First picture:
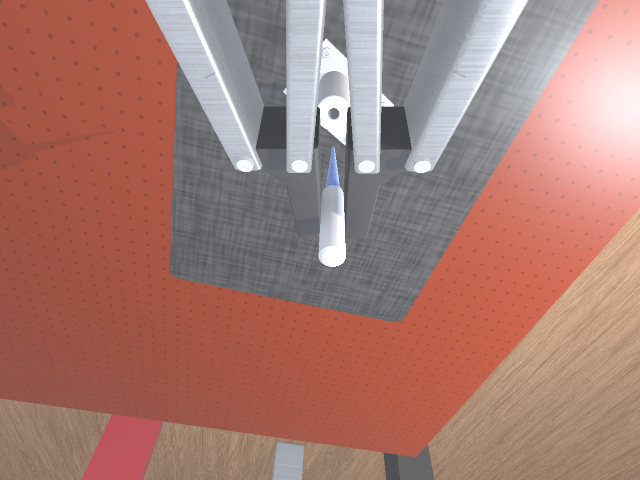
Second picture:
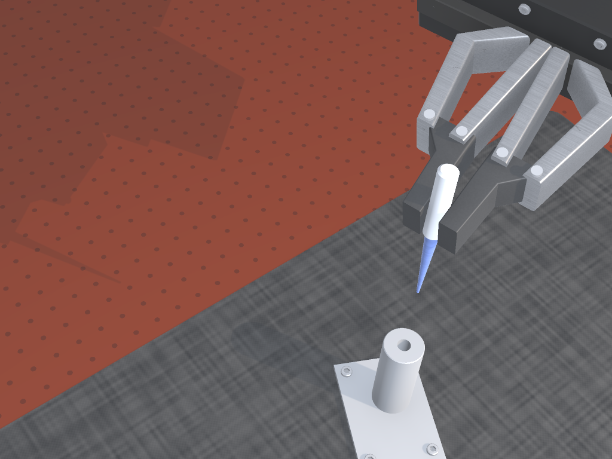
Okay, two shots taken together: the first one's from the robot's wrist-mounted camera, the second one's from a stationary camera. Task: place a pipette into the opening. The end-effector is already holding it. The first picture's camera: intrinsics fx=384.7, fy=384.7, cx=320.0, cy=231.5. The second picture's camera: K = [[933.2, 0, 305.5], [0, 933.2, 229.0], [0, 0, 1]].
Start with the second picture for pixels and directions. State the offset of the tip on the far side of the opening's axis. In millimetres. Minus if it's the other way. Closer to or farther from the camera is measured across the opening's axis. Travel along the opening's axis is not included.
0.0

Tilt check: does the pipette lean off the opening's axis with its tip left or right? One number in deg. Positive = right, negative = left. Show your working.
Tip at (417, 291)
50 mm back along its center line: (436, 217)
If it were straight, that would be at (436, 217)
The difference has a component of 0.0 px right
At about 2.58 px/mm, that's 0.0 / 2.58 = 0.0 mm
Its rear end leans asin(0.0 / 50) = 0° that way
Answer: 0

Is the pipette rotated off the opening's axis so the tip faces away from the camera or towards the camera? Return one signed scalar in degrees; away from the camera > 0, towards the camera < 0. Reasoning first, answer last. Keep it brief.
If it were straight, the pipette would be seen about 37° from end-on
It's seen about 37° from end-on
Its rear end leans 37 - 37 = 0°
Answer: 0

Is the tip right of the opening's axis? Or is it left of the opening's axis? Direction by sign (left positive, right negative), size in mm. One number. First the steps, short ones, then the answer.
Tip at (417, 291), opening at (404, 345)
Gap along the axis ≈ 43.0 mm
Pushed straight in, it lands at (404, 345)
Its miss has a component of 0.0 px left
Scale that way ≈ 2.16 px/mm
Offset = 0.0 / 2.16 = 0.0 mm
Answer: 0.0

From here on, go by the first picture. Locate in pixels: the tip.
(333, 147)

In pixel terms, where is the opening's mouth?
(333, 113)

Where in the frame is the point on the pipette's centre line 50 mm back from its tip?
(332, 208)

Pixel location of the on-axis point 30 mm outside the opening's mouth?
(333, 136)

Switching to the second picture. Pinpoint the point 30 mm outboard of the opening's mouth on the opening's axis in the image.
(413, 308)

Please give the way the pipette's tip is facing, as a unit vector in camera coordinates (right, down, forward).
[-0.06, 0.63, 0.77]

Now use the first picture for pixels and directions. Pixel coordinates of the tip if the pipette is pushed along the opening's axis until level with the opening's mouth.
(333, 113)
